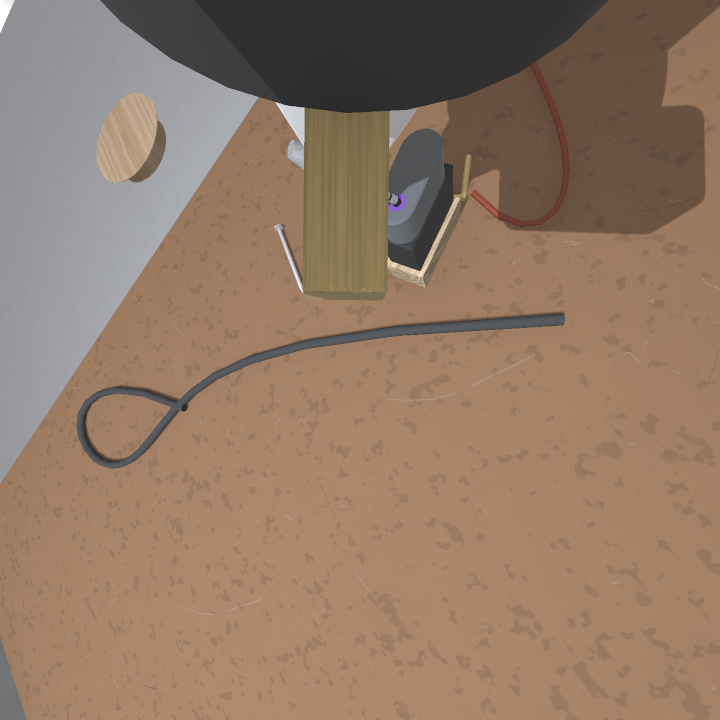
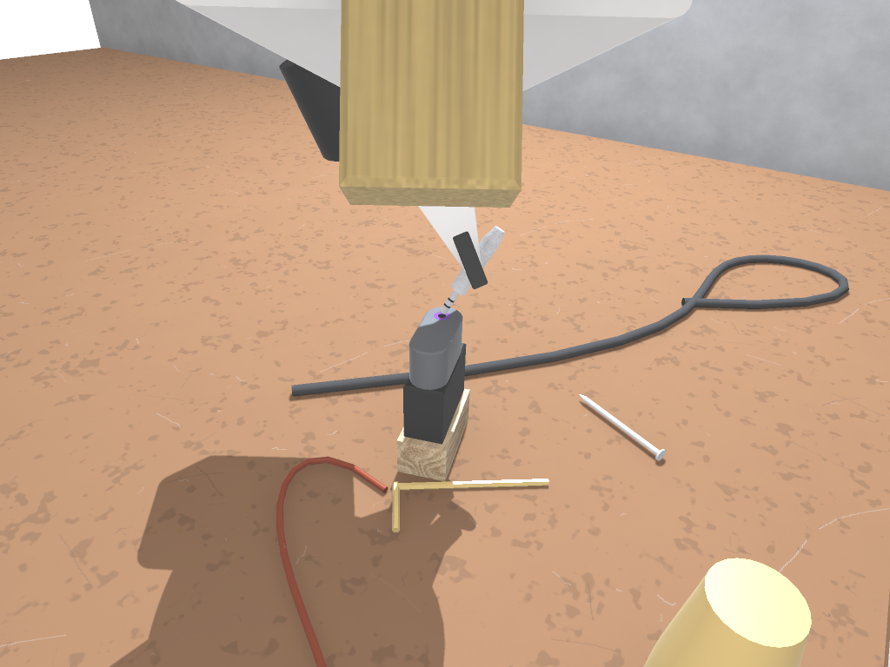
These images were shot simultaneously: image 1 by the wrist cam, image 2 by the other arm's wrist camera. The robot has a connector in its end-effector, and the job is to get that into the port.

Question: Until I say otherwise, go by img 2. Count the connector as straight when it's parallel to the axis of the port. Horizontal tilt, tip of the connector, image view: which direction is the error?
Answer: Left
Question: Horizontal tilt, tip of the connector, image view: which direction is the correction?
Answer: Right
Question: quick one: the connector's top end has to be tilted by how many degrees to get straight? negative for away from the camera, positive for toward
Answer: +9.2°
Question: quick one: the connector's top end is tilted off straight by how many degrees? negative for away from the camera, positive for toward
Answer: -9.2°
